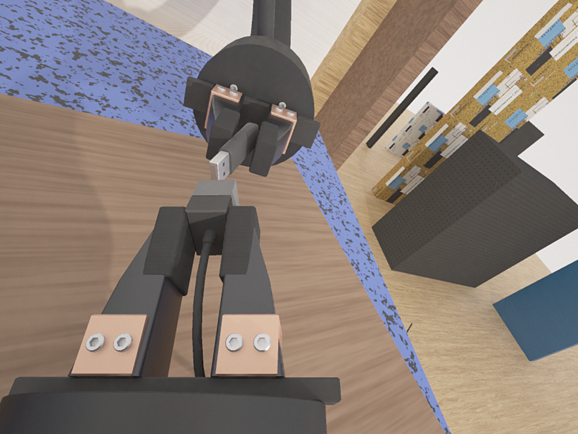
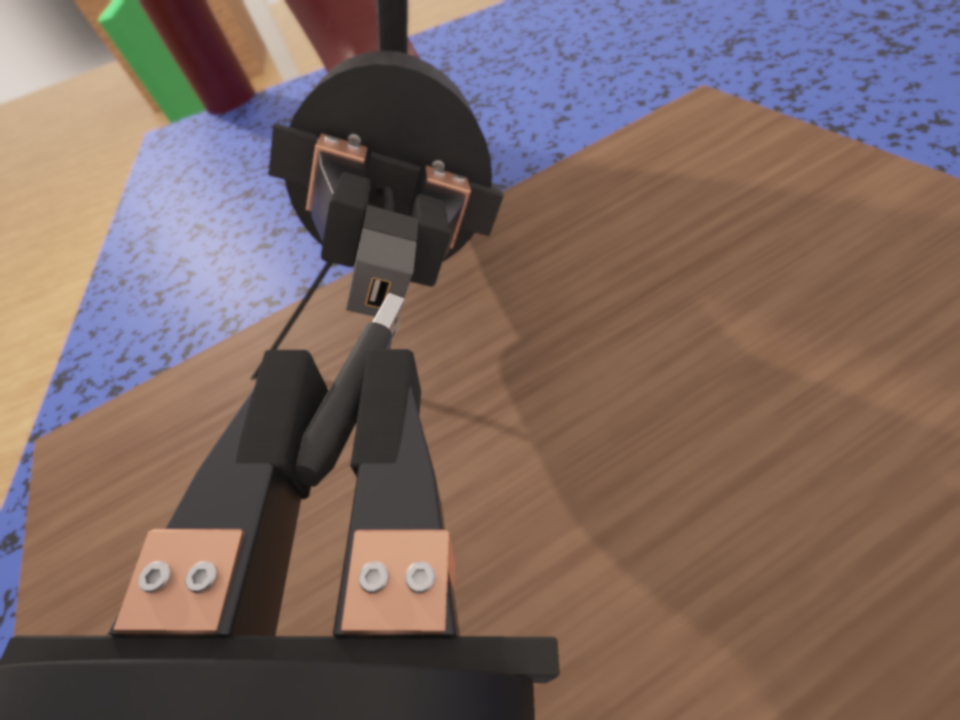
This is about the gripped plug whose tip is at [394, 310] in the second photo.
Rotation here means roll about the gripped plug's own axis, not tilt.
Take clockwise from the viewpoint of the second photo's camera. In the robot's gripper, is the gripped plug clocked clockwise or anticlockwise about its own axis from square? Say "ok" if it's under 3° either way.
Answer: clockwise

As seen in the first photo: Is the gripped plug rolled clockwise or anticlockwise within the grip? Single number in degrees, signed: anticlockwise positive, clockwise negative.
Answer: 15
